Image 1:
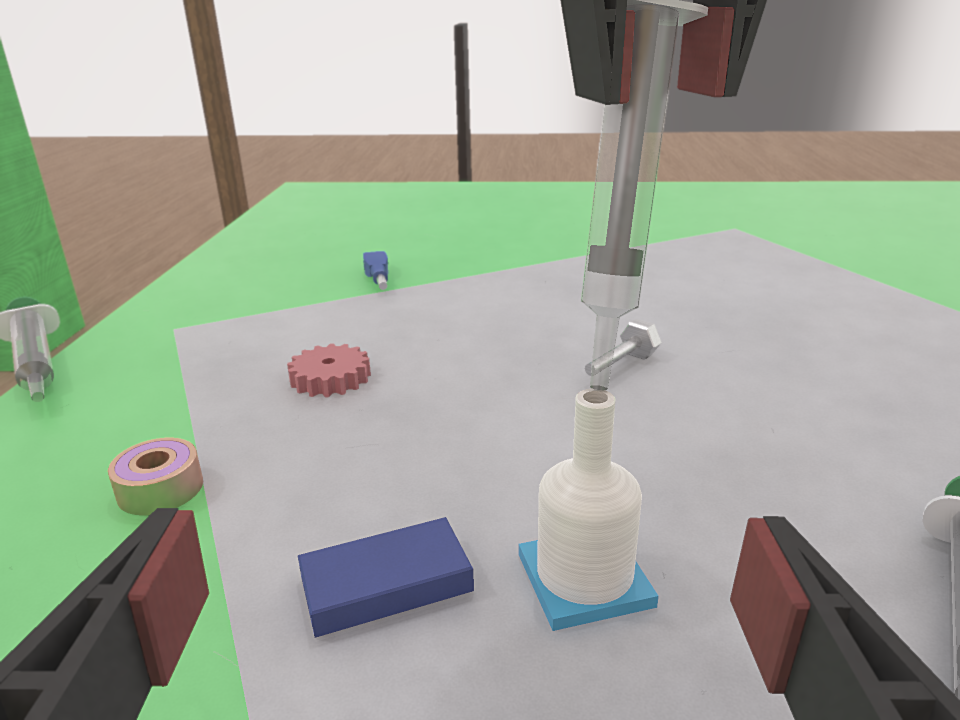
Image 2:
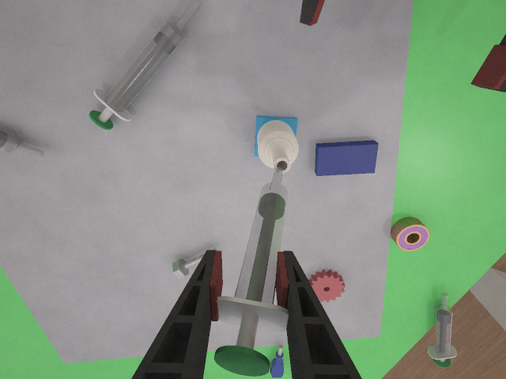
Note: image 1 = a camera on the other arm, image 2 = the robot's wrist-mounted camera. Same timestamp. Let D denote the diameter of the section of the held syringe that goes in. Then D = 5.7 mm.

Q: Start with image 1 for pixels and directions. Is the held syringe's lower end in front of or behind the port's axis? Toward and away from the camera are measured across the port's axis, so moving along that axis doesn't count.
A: behind

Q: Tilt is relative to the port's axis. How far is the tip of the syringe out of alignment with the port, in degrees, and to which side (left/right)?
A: 4 degrees, left

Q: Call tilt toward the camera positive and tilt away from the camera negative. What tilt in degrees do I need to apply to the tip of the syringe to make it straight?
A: -15°

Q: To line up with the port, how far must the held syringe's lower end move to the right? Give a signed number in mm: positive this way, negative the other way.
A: -0.7
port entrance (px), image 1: (595, 397)
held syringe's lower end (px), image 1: (598, 387)
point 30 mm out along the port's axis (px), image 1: (602, 284)
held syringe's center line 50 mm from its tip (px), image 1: (625, 184)
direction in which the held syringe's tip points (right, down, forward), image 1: [-0.09, 0.97, 0.22]
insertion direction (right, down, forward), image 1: [0.02, 0.89, 0.45]
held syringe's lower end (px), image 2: (278, 170)
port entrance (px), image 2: (282, 165)
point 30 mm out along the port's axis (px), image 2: (287, 188)
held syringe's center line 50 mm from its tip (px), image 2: (266, 233)
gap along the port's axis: 1.1 mm
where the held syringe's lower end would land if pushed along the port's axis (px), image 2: (278, 169)
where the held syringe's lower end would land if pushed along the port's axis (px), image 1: (598, 391)
